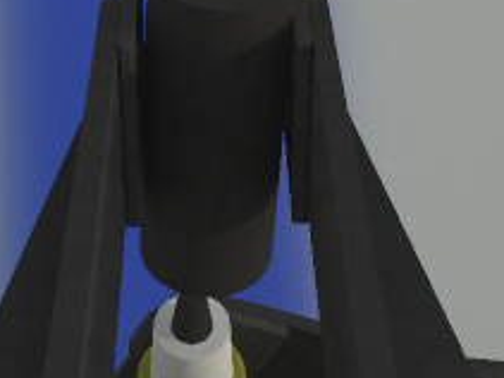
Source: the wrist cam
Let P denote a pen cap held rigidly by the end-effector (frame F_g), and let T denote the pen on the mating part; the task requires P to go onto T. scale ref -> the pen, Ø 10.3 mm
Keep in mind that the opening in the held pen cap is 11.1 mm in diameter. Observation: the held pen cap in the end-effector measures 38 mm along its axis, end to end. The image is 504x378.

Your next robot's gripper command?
Swing the pen cap's tail end 6.9° nearer to the camera, pivoting on its leading end. Move the pen cap 1.6 mm to the left and 2.8 mm further from the camera. Then push it straight on.
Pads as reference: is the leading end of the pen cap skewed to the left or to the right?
left
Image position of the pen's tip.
(192, 292)
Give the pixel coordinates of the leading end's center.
(206, 248)
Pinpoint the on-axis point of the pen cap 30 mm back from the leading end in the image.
(219, 29)
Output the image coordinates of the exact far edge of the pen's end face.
(192, 281)
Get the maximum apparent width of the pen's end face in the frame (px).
26 px
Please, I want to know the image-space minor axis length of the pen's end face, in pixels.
22 px
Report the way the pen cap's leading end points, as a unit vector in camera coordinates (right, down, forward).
[-0.05, 0.87, 0.48]
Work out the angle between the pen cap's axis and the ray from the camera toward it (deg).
45.0°
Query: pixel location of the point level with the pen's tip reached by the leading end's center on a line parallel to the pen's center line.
(205, 312)
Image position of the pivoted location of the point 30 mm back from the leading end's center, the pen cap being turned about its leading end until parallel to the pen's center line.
(209, 52)
